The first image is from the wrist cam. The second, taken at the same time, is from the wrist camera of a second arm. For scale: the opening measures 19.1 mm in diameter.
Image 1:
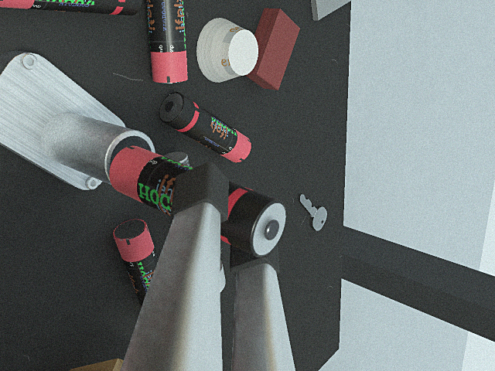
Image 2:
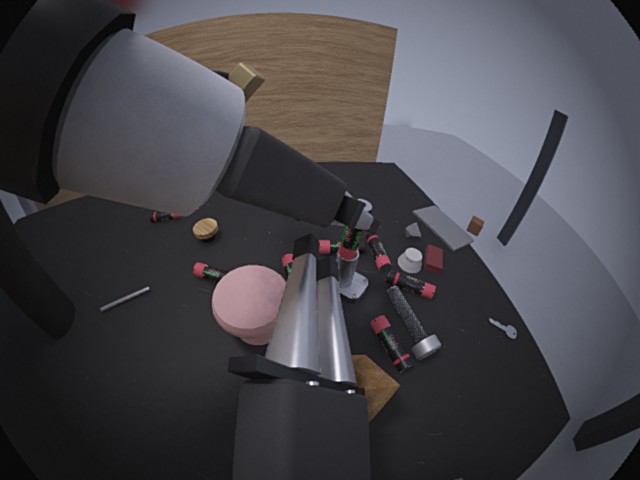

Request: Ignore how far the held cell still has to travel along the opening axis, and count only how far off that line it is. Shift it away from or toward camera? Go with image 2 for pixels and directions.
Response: Away

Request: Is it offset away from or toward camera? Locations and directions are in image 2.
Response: Toward

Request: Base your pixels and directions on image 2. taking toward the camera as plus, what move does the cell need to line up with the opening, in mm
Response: -3.1 mm

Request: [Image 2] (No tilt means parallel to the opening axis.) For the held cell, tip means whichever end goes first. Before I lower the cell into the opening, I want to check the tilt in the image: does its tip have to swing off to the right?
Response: Yes

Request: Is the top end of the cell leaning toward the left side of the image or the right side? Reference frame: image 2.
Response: Right side

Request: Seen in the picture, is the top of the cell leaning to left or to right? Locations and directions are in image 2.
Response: right

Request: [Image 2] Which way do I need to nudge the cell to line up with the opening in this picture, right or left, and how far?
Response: Right, 2.0 mm

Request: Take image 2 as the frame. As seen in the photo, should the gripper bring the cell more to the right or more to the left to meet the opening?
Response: It should bring it more to the right.

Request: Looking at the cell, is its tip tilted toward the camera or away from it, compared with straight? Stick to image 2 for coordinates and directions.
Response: away

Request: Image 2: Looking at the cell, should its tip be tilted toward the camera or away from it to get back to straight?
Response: toward

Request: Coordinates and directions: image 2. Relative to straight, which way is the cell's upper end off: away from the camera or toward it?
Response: Its upper end is off toward the camera.
